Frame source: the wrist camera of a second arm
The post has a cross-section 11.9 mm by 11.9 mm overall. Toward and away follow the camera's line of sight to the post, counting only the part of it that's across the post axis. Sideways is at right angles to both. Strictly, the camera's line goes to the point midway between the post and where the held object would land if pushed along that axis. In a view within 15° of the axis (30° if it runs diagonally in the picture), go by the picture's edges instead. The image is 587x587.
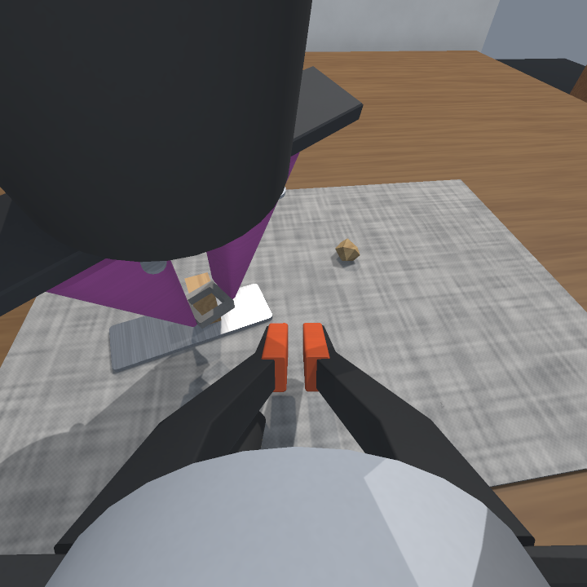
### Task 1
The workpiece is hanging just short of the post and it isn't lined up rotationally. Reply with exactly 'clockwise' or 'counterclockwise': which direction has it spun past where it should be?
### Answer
counterclockwise
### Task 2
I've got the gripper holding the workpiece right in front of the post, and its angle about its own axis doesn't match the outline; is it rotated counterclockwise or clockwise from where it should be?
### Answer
It's rotated 20° counterclockwise from where it should be.
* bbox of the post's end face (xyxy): [184, 272, 213, 294]
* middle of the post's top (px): [198, 283]
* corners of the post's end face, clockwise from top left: [184, 278], [207, 272], [213, 287], [189, 294]
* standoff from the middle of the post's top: 1.1 mm
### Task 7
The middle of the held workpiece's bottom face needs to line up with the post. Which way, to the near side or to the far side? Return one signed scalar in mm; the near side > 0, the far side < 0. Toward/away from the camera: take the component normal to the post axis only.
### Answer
-18.0
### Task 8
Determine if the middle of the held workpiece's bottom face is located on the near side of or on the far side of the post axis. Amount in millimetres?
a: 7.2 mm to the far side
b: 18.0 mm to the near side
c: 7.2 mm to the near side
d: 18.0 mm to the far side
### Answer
b
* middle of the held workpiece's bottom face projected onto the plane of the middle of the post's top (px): [208, 308]
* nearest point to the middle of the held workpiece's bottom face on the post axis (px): [198, 281]
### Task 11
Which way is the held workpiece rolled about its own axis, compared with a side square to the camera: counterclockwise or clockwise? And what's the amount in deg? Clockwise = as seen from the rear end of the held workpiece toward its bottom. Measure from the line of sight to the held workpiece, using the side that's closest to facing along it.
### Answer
22° counterclockwise
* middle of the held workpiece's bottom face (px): [208, 306]
